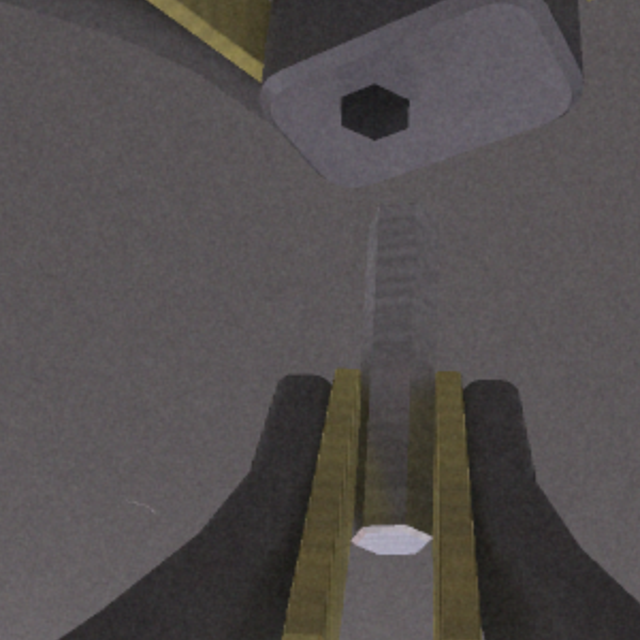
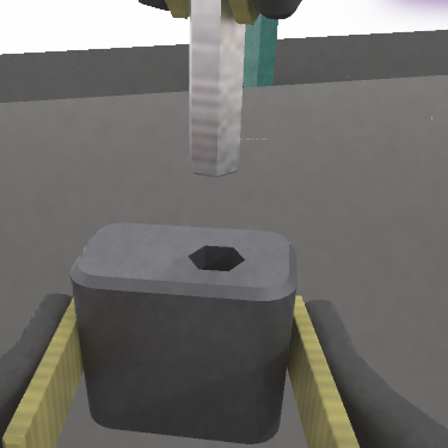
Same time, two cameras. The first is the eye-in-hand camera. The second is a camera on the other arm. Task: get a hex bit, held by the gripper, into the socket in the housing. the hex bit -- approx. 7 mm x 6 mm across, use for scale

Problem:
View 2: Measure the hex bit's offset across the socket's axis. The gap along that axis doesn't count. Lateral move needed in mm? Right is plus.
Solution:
0.7 mm
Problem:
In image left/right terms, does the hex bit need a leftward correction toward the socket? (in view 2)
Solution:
No
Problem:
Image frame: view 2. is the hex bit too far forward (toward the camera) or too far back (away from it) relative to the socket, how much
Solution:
too far back, 4.7 mm
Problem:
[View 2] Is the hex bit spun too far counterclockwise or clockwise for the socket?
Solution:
Clockwise
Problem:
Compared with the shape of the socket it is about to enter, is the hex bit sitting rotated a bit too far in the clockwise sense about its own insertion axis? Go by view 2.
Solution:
Yes
